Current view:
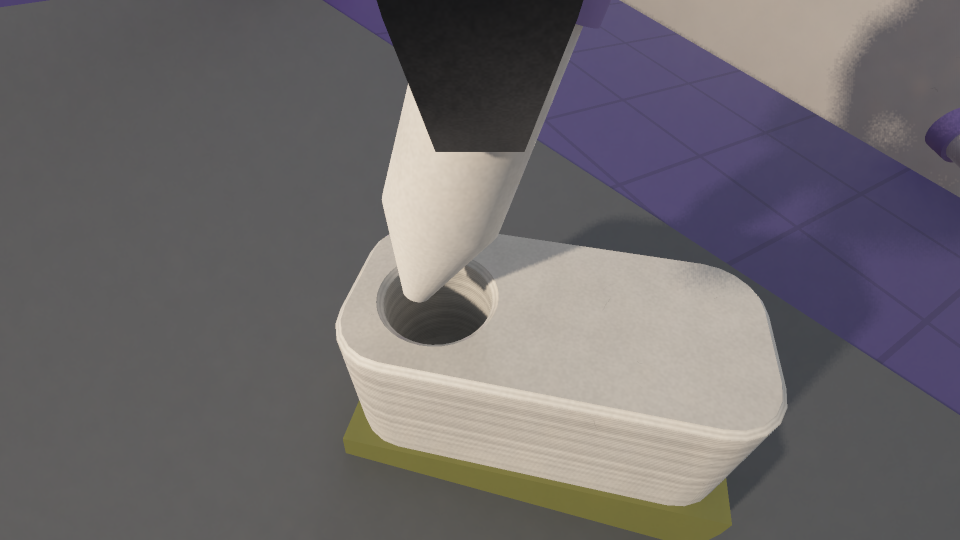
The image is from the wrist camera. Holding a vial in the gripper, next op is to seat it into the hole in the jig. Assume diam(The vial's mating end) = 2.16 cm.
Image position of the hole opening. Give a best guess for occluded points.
[437, 295]
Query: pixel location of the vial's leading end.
[416, 293]
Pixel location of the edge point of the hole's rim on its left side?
[382, 302]
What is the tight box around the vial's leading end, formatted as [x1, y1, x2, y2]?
[403, 284, 429, 302]
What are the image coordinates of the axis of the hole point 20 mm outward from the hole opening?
[430, 223]
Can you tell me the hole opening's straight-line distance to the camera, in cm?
10.1 cm
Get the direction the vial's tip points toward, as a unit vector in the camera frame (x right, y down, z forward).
[-0.31, 0.78, 0.55]
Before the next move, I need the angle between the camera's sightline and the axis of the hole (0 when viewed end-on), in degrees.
40.2°
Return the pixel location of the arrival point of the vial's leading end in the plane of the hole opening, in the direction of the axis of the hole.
[417, 304]
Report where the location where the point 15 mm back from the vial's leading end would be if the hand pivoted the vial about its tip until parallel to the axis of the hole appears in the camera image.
[408, 238]
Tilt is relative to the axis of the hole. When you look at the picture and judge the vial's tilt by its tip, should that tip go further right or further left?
The tip should go further right.
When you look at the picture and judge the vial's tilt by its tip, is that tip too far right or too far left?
The tip is too far left.
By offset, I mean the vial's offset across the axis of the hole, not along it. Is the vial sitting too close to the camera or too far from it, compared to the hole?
Too close
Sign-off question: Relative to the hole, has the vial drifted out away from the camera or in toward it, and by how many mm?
In toward the camera, 1.6 mm
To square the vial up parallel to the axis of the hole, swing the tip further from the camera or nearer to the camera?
further
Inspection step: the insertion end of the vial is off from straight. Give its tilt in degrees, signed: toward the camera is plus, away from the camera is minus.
8.5°
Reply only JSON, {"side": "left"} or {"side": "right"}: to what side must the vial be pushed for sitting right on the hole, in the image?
{"side": "right"}
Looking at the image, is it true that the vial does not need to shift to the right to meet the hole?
No
